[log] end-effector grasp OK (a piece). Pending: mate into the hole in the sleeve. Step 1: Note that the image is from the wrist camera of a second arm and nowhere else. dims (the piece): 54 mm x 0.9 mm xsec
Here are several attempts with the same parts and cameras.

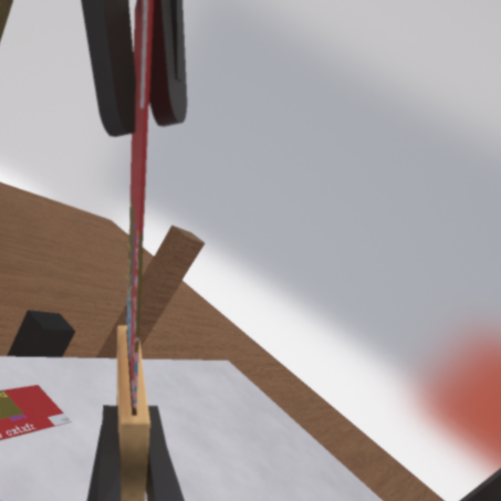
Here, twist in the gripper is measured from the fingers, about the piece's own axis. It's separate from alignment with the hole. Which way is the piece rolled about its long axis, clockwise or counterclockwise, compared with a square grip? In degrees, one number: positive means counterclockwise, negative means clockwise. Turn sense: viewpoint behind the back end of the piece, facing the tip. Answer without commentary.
26
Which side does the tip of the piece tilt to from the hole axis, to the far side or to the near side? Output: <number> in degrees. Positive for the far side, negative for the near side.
0
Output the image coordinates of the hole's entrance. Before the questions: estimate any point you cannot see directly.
(130, 365)
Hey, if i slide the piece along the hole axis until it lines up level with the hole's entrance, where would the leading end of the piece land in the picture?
(130, 364)

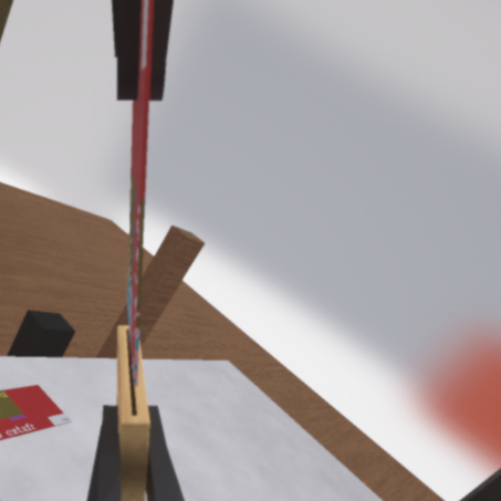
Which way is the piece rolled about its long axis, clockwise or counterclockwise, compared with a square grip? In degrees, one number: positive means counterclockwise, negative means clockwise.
0
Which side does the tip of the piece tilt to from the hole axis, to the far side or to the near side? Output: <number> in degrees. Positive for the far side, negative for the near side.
0
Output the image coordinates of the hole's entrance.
(130, 365)
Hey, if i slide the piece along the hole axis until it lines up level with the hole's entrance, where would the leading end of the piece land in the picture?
(130, 365)
